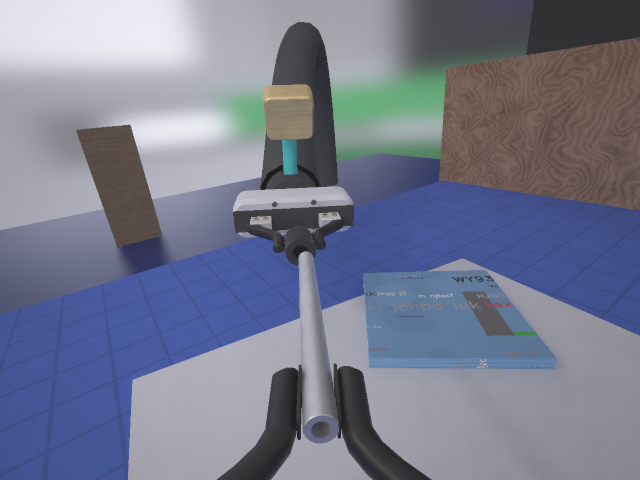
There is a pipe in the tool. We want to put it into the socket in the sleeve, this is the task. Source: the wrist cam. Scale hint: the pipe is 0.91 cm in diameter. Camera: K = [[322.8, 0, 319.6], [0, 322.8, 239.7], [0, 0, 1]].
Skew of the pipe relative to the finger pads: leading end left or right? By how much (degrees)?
3 degrees left

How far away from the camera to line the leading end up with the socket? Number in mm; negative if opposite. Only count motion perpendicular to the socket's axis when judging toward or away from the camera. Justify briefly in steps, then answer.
Leading end at x=305, y=258, socket at x=300, y=252
Gap along the axis ≈ 21.2 mm
Pushed straight in, it lands at x=303, y=244
Its miss has a component of 7.9 px toward the camera
Scale that way ≈ 1.34 px/mm
Offset = 7.9 / 1.34 = 5.9 mm
=> 5.9

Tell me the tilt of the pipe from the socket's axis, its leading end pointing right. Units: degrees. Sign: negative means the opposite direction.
2

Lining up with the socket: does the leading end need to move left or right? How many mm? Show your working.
Leading end at x=305, y=258, socket at x=300, y=252
Gap along the axis ≈ 21.2 mm
Pushed straight in, it lands at x=303, y=244
Its miss has a component of 3.7 px right
Scale that way ≈ 1.49 px/mm
Offset = 3.7 / 1.49 = 2.5 mm
=> 2.5 mm left

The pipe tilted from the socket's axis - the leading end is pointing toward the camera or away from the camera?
away

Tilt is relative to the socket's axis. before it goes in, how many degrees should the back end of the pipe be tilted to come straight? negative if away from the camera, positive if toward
-8°
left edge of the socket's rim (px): x=293, y=254
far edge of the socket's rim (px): x=302, y=259
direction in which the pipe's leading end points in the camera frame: [-0.07, -0.28, 0.96]
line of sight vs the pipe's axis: 20 degrees
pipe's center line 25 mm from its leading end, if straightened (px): x=309, y=279
